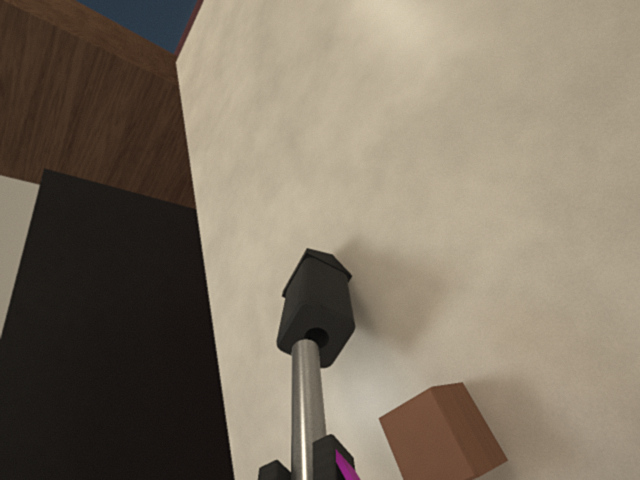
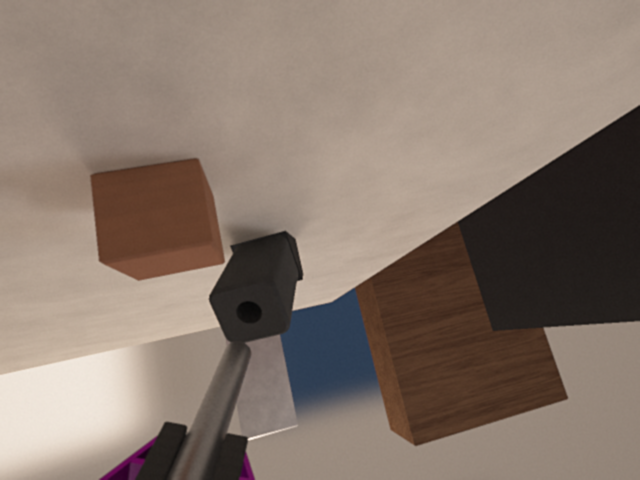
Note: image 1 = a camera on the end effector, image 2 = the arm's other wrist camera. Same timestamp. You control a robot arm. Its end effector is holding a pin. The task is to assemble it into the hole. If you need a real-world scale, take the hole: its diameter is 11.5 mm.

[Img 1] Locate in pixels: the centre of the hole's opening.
(316, 338)

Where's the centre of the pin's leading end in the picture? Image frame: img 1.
(305, 348)

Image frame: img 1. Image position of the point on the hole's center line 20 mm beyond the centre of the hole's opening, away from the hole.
(315, 367)

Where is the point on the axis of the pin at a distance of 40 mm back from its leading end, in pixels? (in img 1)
(309, 441)

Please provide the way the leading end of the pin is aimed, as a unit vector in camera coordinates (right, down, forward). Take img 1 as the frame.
[-0.07, -0.41, 0.91]

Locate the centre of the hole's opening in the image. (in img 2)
(249, 312)

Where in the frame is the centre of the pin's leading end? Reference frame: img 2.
(238, 351)

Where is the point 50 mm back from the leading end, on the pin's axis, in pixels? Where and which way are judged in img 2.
(203, 445)

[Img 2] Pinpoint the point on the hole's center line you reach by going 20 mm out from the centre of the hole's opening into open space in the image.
(239, 340)

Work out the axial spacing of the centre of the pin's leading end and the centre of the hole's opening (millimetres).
16.8 mm

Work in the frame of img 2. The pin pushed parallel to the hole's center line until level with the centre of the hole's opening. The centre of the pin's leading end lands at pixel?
(246, 327)

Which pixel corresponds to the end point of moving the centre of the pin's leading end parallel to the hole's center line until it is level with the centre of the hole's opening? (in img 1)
(306, 325)

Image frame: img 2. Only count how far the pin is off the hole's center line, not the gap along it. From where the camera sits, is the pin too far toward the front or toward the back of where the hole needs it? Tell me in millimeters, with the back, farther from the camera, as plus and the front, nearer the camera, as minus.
+8.0 mm

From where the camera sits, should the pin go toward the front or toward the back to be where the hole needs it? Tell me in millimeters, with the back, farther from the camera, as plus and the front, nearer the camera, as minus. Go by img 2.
-8.0 mm

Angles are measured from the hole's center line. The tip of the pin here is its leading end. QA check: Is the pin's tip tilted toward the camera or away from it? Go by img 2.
The tip is tilted 7° away from the camera.

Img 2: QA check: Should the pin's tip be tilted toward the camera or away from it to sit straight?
The tip should be tilted 7° toward the camera.
